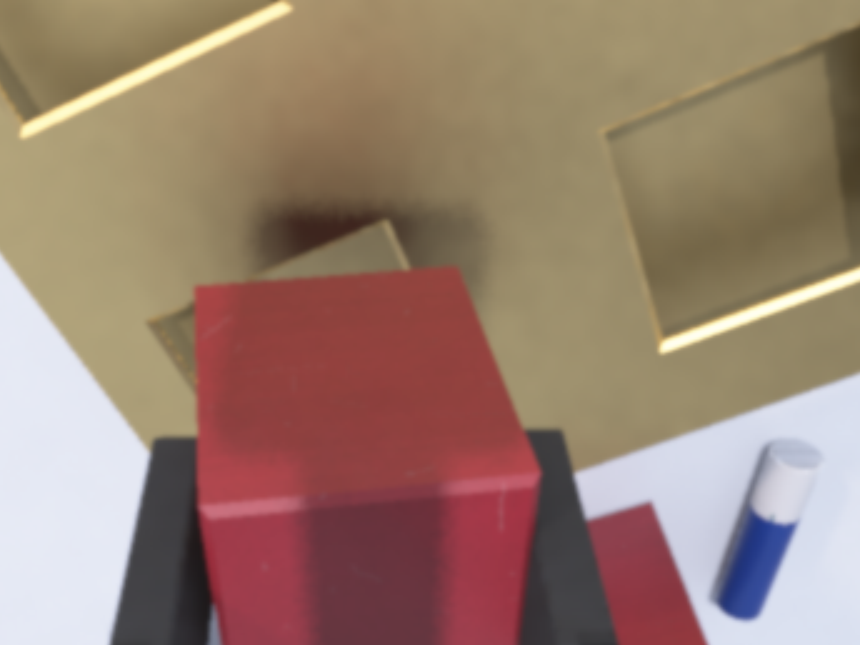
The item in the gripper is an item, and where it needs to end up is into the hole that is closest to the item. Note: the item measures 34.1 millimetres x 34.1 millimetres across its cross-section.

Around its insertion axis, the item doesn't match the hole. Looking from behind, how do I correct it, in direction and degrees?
Counter-clockwise by 23°
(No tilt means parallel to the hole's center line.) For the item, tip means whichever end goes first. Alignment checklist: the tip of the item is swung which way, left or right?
left
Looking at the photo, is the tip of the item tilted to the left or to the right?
To the left.
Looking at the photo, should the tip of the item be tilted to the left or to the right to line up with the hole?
To the right.
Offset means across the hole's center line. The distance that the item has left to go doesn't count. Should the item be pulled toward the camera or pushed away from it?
pushed
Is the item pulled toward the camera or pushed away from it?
pulled
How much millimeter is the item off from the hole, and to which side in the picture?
2 mm to the right
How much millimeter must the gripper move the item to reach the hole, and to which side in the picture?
2 mm to the left
